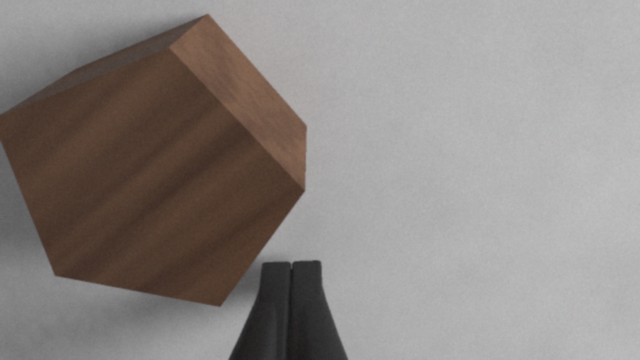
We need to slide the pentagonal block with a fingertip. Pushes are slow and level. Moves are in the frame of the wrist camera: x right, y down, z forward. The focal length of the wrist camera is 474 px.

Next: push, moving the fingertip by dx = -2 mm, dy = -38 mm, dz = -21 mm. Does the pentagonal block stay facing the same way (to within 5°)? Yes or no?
No
